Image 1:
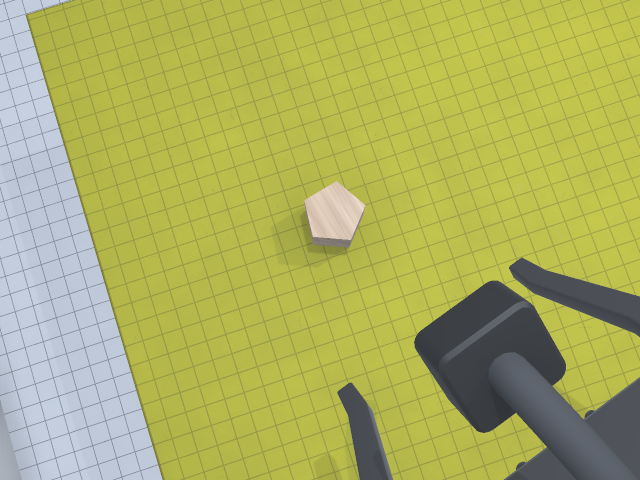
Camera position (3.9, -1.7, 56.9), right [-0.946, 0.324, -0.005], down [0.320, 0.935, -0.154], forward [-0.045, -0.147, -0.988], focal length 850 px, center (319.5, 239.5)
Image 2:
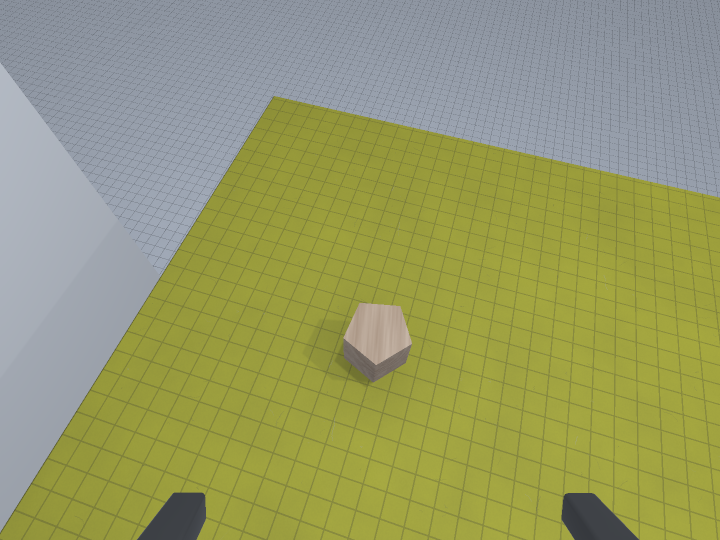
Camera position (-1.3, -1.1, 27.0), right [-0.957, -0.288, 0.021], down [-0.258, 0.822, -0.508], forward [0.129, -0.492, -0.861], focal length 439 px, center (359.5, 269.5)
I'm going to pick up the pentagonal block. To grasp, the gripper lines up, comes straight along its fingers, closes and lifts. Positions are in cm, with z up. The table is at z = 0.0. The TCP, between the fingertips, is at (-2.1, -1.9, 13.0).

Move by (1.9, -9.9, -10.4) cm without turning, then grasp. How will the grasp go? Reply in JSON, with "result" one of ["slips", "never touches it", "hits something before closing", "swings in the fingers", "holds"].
{"result": "holds"}

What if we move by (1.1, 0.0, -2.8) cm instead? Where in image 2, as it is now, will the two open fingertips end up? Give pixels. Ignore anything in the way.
(198, 499) and (494, 500)

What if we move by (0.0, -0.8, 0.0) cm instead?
(217, 478) and (564, 479)
